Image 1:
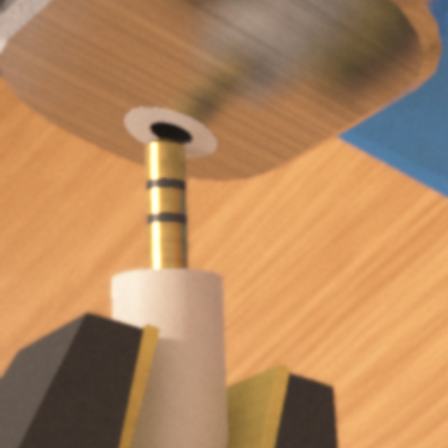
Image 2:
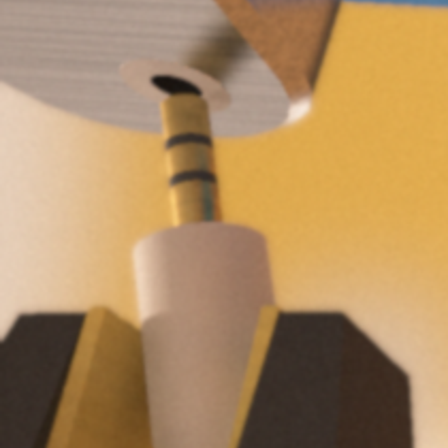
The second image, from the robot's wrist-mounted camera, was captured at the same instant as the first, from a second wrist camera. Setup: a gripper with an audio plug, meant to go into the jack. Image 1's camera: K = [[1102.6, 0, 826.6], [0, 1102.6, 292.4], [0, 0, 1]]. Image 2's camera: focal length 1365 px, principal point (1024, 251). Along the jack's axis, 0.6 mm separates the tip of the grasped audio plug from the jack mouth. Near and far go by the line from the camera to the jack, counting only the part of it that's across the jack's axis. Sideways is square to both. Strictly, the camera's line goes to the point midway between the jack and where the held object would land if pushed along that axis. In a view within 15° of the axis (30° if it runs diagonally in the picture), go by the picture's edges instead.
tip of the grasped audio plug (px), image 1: (165, 142)
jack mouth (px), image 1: (171, 133)
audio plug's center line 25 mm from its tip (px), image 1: (171, 389)
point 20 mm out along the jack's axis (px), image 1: (106, 309)
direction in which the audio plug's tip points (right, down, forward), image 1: [-0.12, -0.98, 0.16]
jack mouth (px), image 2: (176, 86)
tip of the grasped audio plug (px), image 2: (183, 99)
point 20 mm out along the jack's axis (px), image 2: (97, 304)
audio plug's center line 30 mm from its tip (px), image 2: (224, 432)
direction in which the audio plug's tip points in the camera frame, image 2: [-0.30, -0.90, 0.32]
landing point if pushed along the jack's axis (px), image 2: (185, 94)
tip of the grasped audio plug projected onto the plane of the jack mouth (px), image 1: (167, 137)
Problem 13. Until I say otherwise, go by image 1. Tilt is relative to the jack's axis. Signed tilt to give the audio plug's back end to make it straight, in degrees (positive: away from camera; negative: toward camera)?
-11°
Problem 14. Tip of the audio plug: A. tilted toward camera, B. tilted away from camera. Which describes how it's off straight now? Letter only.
A
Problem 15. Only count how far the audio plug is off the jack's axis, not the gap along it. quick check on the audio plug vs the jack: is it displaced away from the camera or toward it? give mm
away from the camera, 1 mm
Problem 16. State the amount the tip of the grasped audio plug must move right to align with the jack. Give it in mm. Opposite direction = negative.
0
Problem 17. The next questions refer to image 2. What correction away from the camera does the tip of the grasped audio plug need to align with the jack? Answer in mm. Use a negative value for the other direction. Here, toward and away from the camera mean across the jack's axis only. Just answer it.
-1
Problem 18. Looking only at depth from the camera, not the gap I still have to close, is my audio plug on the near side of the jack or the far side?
It's on the far side.
